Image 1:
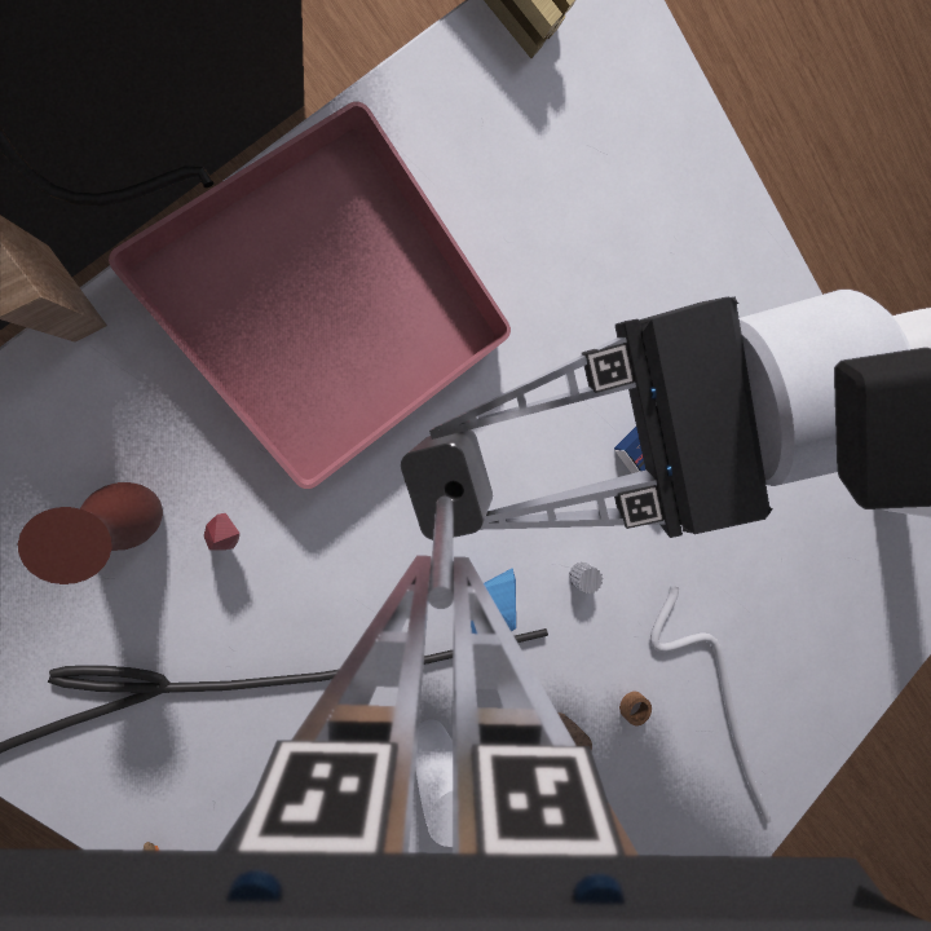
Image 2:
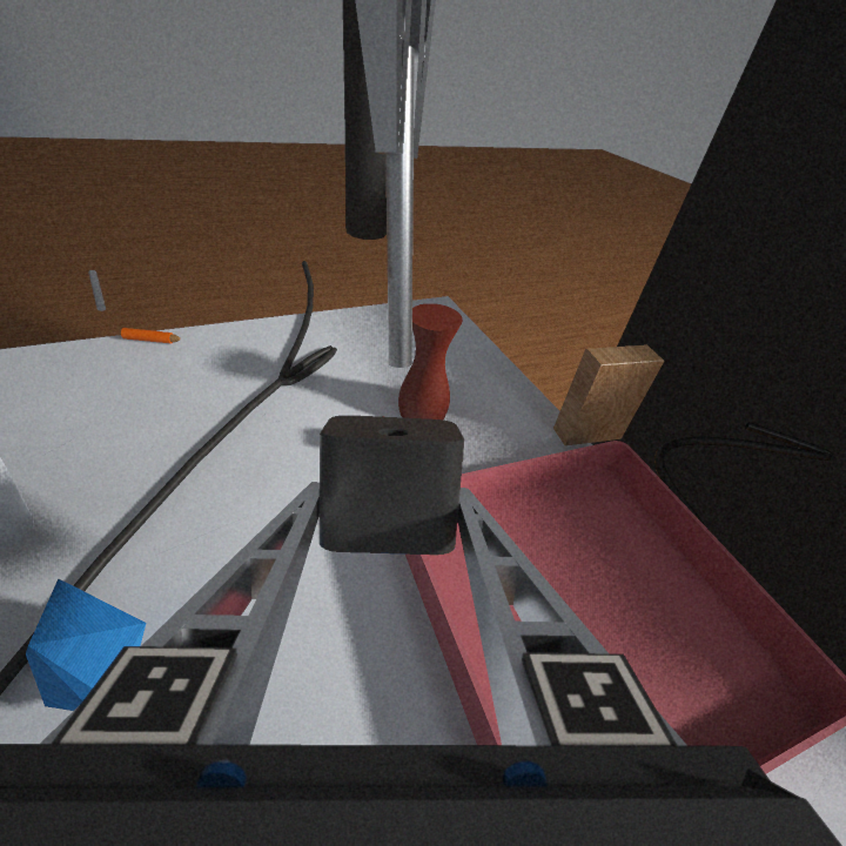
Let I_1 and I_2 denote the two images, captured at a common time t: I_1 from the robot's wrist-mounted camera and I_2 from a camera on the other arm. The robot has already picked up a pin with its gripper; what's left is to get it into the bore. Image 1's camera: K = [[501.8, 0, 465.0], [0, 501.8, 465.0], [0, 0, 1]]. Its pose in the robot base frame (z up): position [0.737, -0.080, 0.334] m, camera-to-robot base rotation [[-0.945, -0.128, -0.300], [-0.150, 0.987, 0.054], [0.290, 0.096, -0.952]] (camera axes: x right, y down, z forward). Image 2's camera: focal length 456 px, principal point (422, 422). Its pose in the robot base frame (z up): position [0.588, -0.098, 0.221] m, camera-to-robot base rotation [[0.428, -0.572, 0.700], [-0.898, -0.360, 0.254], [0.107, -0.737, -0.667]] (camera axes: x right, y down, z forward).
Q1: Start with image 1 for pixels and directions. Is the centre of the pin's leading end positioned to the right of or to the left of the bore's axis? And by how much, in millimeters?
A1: right, 0.6 mm

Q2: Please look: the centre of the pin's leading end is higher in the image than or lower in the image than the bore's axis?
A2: higher

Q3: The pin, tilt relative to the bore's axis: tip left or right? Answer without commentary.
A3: left
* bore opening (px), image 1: (453, 490)
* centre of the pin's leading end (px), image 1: (444, 503)
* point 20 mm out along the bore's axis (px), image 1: (443, 506)
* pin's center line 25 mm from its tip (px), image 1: (443, 528)
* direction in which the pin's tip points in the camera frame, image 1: [-0.03, -0.26, 0.96]
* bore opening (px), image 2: (393, 431)
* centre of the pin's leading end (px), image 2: (400, 364)
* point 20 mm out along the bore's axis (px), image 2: (396, 363)
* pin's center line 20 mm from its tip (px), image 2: (400, 290)
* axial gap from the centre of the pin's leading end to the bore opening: 20.0 mm
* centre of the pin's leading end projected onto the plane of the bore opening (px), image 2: (396, 432)
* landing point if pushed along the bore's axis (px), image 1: (455, 488)
